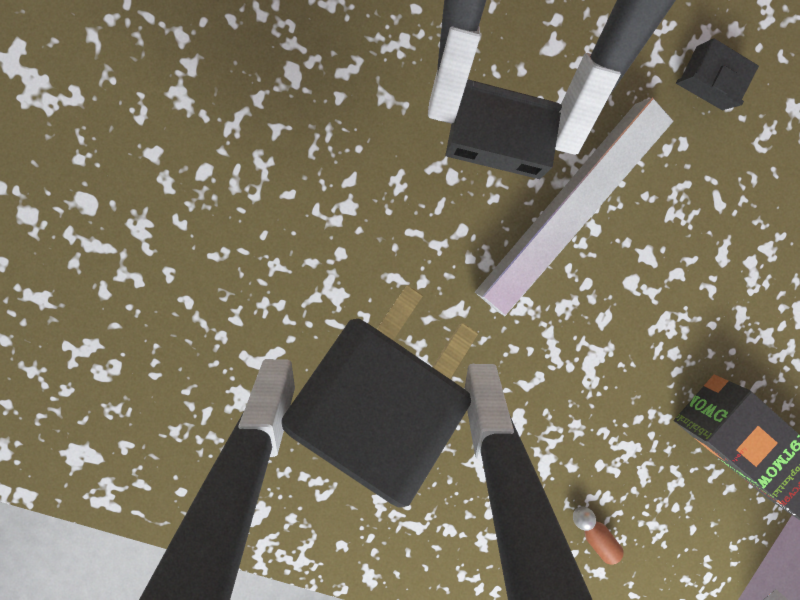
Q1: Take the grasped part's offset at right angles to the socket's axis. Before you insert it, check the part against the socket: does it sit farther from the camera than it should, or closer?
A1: Farther
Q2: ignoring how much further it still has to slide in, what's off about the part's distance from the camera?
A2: it's too far
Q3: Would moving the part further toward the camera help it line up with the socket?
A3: Yes
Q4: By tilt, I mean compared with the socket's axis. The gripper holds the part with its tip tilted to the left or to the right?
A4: The tip is tilted to the right.
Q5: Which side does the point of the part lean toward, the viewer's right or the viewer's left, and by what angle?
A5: The viewer's right, 22°
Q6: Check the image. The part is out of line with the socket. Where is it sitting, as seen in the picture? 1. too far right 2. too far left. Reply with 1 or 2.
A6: 2
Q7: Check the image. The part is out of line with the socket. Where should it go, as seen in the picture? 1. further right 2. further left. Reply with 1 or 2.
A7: 1
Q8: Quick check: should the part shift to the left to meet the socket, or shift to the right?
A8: It should shift to the right.
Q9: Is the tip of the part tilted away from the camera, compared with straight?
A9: Yes
